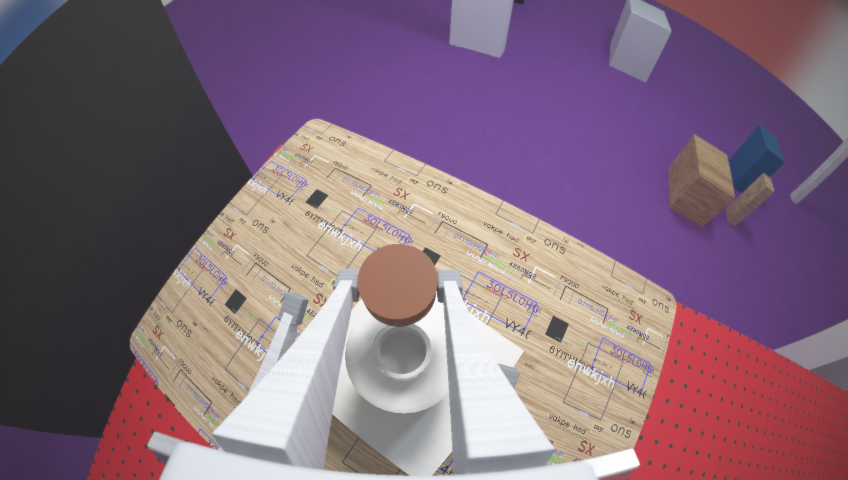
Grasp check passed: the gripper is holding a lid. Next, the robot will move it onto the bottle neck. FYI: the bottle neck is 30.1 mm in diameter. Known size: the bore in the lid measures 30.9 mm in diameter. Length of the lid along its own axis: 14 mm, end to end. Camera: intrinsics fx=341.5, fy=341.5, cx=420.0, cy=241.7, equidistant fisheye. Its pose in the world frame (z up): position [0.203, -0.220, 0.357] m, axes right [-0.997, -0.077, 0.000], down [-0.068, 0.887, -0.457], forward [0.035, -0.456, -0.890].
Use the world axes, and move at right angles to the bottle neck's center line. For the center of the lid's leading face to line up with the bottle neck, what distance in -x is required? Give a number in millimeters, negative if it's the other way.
2.3

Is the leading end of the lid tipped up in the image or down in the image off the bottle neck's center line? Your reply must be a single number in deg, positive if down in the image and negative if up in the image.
0

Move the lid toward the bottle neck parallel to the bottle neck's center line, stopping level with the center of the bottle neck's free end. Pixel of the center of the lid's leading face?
(401, 304)

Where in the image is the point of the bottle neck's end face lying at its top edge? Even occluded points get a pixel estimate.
(402, 322)

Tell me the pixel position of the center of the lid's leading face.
(399, 290)

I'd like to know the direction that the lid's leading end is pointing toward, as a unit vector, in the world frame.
[0.00, 0.00, -1.00]

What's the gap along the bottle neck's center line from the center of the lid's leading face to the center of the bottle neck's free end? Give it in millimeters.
Unclear from nearly end-on: roughly 19 to 37 mm. A side view would help.

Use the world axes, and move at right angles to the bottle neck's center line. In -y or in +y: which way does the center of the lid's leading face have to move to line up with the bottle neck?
+y

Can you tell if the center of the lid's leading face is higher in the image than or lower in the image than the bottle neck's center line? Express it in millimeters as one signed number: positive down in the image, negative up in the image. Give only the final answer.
-23.8

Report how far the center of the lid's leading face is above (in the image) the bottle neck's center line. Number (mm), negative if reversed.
23.8

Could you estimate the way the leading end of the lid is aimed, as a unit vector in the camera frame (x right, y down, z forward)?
[0.00, 0.46, 0.89]

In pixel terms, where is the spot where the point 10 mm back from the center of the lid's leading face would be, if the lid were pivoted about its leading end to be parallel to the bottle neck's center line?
(397, 283)

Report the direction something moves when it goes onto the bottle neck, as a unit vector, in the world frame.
[0.00, 0.00, -1.00]

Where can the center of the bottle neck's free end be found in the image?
(401, 349)
